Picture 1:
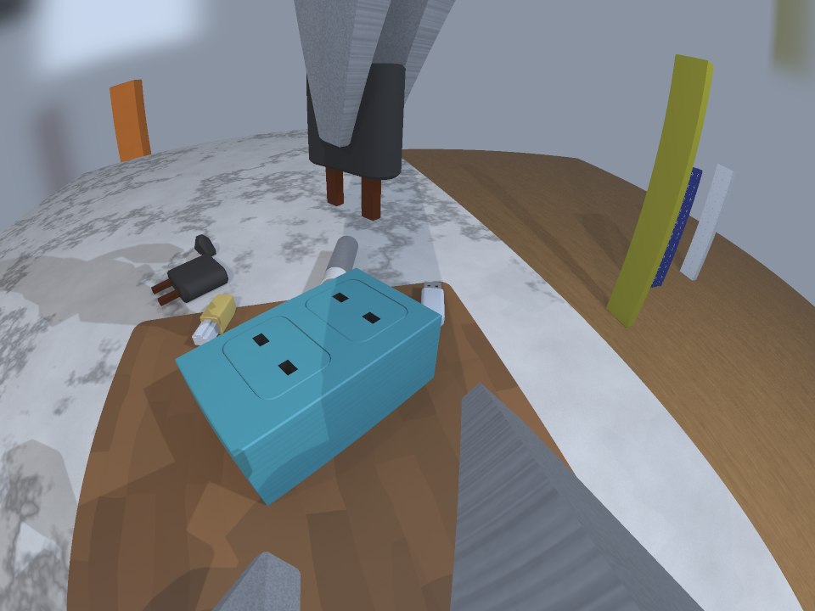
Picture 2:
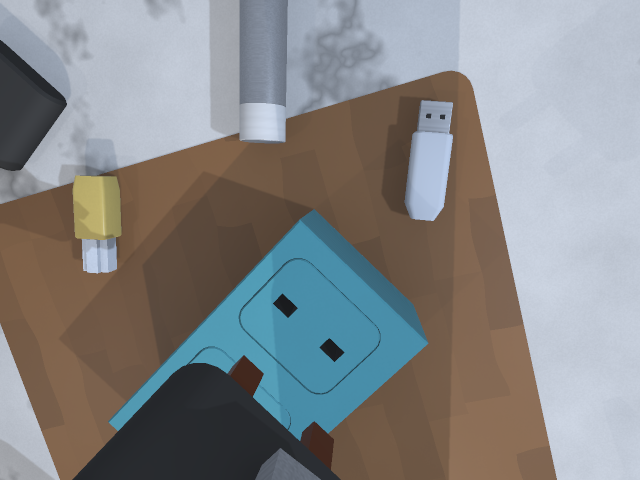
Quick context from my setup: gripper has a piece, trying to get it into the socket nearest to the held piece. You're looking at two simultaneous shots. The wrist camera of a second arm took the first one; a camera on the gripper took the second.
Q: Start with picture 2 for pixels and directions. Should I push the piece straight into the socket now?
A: Yes. It's lined up and straight, so push it straight in.
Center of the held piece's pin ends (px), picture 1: (352, 210)
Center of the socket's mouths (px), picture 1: (355, 307)
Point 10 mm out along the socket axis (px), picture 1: (354, 289)
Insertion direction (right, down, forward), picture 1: [-0.05, 0.81, 0.59]
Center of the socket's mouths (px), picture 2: (308, 328)
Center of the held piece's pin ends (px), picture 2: (283, 401)
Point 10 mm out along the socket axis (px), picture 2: (304, 339)
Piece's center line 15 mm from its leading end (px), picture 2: (269, 443)
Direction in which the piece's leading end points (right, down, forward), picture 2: [0.10, -0.16, 0.98]
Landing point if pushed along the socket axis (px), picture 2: (309, 326)
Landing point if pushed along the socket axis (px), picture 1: (355, 306)
